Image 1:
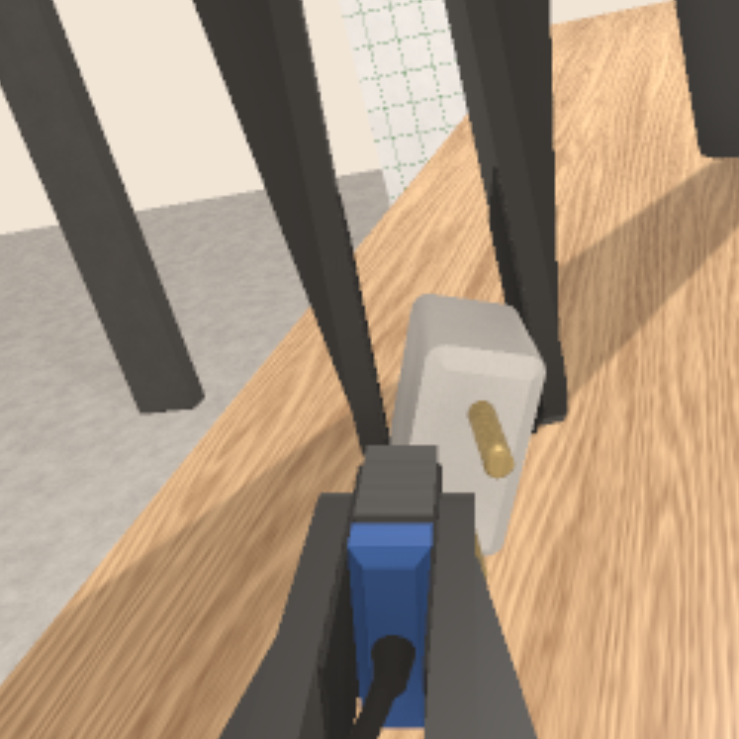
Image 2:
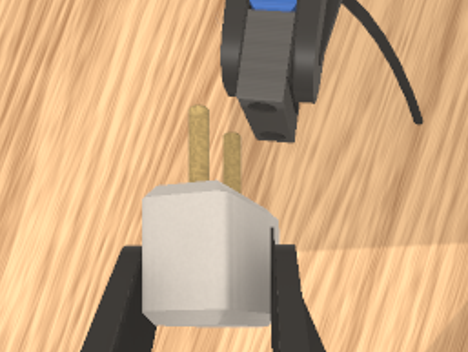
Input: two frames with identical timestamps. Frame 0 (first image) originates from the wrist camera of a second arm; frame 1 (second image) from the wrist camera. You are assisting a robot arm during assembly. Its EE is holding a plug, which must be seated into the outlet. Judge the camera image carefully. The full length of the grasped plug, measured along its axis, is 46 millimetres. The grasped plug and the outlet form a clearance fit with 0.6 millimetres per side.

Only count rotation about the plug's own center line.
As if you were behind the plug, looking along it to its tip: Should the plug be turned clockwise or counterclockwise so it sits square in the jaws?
Clockwise

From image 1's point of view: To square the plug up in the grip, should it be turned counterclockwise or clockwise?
Counterclockwise
